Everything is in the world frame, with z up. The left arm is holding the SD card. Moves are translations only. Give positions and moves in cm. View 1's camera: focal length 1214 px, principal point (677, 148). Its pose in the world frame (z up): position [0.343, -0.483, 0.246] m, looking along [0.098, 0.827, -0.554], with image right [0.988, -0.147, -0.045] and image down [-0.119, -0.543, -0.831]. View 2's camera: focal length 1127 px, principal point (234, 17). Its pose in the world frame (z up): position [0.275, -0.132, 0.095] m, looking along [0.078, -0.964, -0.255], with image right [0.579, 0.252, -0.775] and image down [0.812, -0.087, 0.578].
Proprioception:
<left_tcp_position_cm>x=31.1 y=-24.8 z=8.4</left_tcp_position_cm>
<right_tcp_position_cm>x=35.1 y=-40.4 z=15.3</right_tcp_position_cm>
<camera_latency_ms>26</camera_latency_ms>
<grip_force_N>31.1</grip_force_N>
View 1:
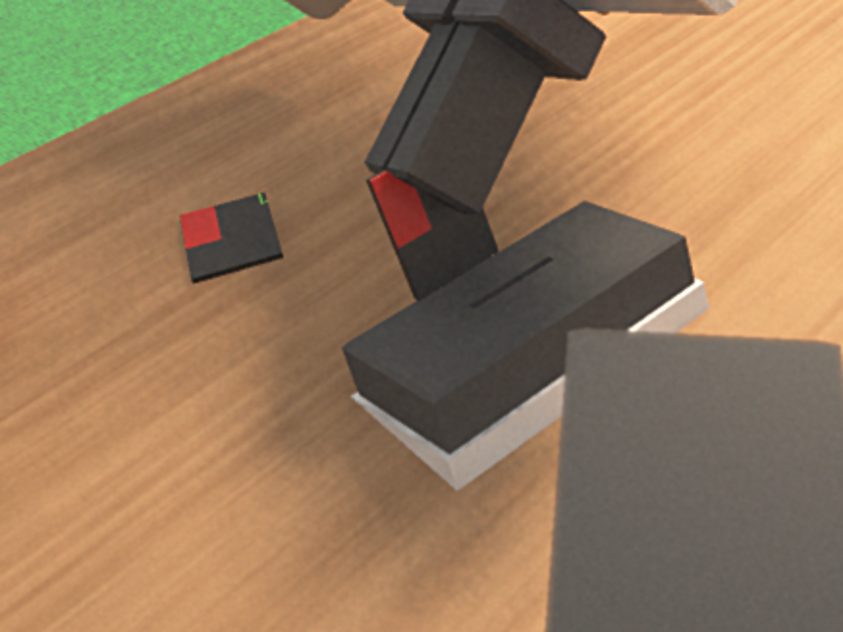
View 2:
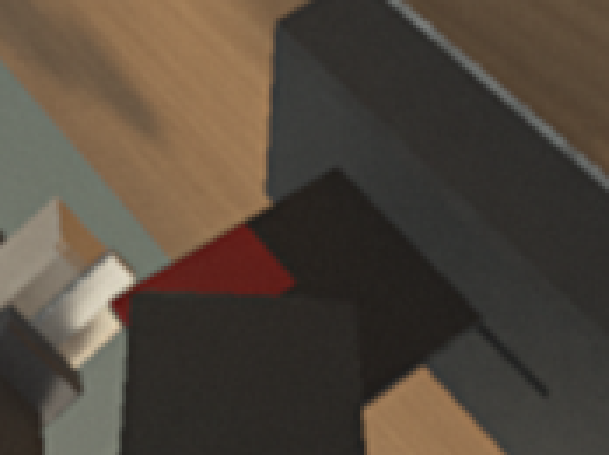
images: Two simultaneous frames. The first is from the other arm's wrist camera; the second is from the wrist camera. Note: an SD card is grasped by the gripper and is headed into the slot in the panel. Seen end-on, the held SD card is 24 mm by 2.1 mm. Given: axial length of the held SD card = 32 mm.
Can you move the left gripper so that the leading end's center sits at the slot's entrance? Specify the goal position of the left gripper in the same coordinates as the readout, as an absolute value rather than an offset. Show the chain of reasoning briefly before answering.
Now at x=31.1 y=-24.8 z=8.4
Move by x=1.3 y=-0.3 z=-0.2
x: 31.1 + 1.3 = 32.4
y: -24.8 - 0.3 = -25.1
z: 8.4 - 0.2 = 8.2
So: x=32.4 y=-25.1 z=8.2
